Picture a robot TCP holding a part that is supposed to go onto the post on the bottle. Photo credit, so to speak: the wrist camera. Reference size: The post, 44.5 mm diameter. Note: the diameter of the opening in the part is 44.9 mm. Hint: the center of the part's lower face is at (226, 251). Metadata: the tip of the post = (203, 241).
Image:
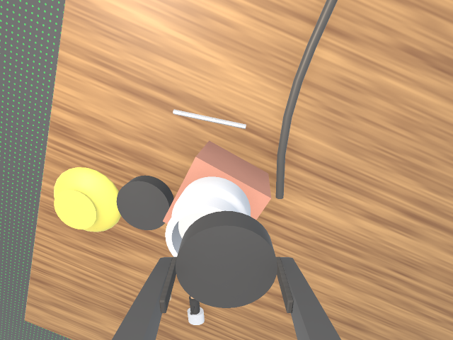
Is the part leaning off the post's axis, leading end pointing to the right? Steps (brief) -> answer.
Leading end at (226, 251)
10 mm back along its center line: (226, 264)
If it were straight, that would be at (224, 264)
The difference has a component of 2.4 px to the right
At about 2.06 px/mm, that's 2.4 / 2.06 = 1.2 mm
Its back end leans asin(1.2 / 10) = 7° that way, so its leading end points to the left
=> no
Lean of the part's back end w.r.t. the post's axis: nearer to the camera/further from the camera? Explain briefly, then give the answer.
If it were straight, the part would be seen about 39° from end-on
It's seen about 38° from end-on
Its back end leans 39 - 38 = 1° nearer to the camera, so its leading end points further from the camera
=> nearer
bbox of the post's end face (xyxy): [166, 207, 241, 272]
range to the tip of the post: 14.1 cm
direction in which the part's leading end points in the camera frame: [0.00, -0.33, 0.94]
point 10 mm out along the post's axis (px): (199, 253)
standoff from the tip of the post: 5.7 mm
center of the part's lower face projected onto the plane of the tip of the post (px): (227, 244)
